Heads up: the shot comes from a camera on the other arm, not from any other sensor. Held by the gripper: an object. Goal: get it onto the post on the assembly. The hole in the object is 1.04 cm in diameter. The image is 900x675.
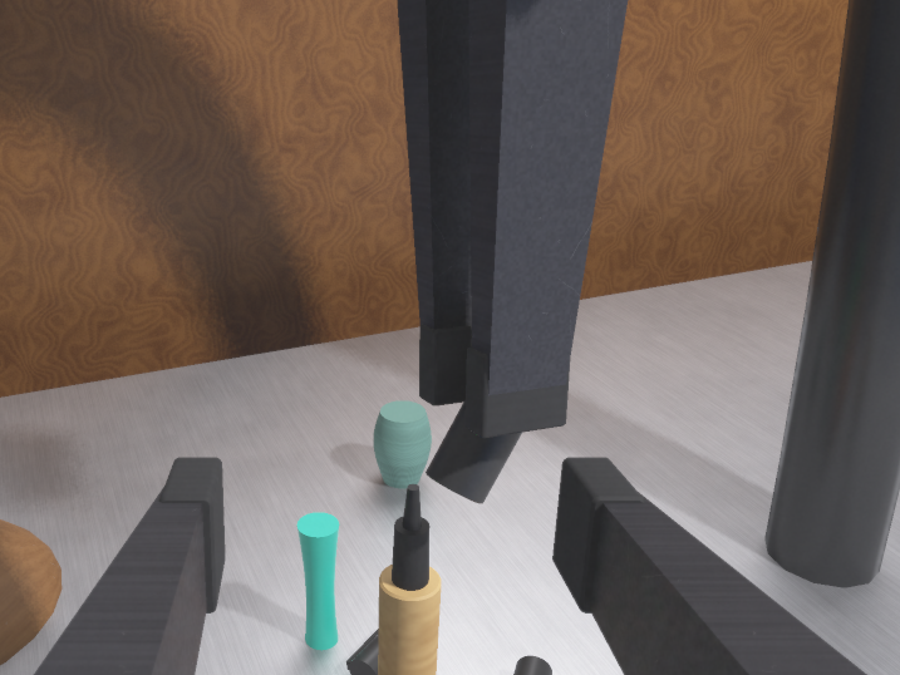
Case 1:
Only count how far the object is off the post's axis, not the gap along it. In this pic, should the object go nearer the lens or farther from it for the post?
Farther

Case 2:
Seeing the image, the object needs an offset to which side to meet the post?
The left

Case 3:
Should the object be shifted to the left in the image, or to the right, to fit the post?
It should be shifted to the left.

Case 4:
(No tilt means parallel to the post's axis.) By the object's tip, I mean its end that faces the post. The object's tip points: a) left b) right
a

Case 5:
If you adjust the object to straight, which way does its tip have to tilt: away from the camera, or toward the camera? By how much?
Away from the camera, 27.2 degrees

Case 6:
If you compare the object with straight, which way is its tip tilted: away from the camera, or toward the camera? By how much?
Toward the camera, 27.2 degrees

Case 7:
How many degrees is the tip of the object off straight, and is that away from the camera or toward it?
27.2°, toward the camera
